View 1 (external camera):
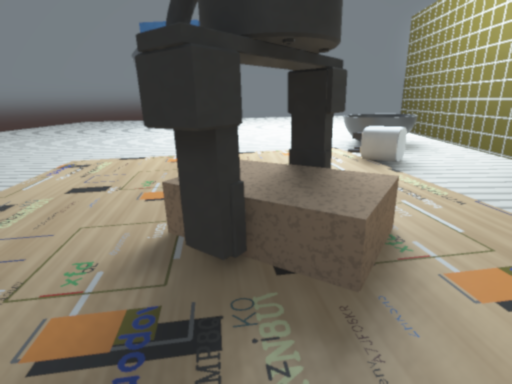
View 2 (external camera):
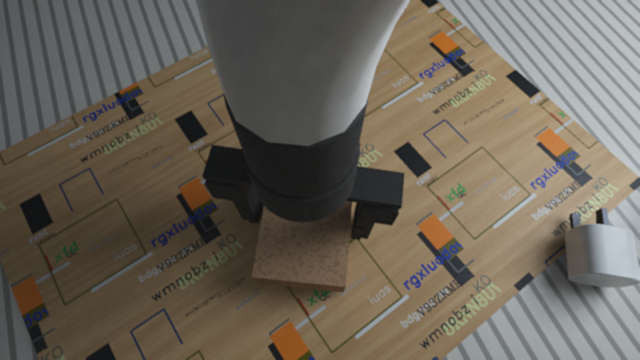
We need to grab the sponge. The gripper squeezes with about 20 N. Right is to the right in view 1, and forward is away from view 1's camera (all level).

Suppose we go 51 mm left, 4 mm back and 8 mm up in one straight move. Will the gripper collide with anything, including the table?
Yes.
